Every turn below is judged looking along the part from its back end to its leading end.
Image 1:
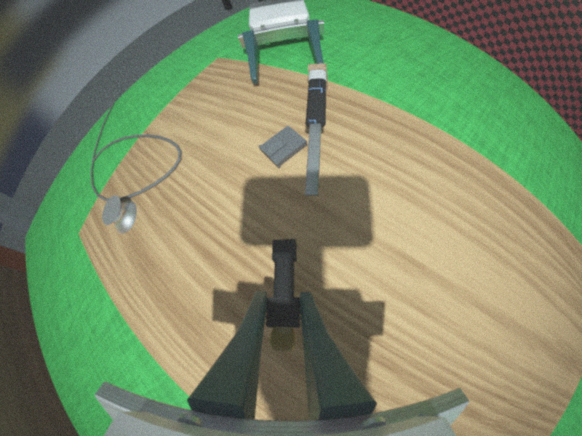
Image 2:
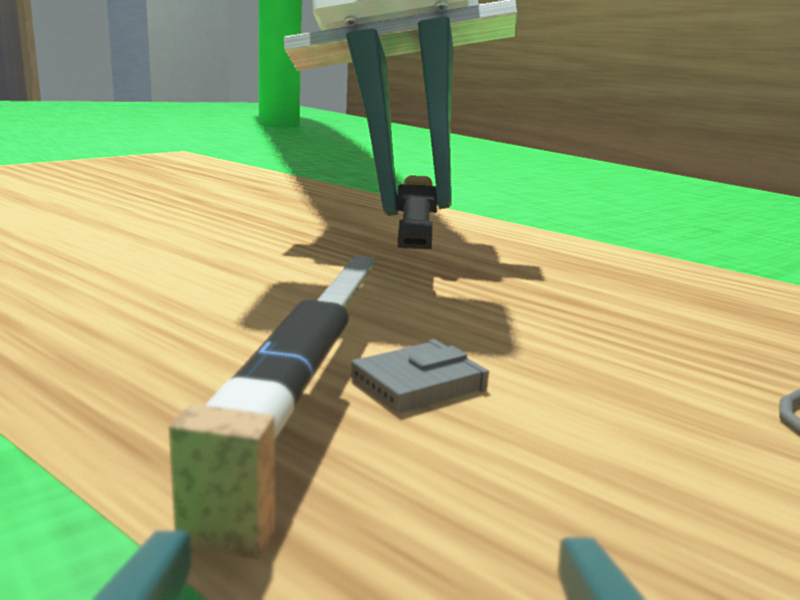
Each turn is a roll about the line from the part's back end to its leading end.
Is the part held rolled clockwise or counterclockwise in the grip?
counterclockwise
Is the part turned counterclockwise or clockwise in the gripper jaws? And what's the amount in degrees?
11.0° counterclockwise
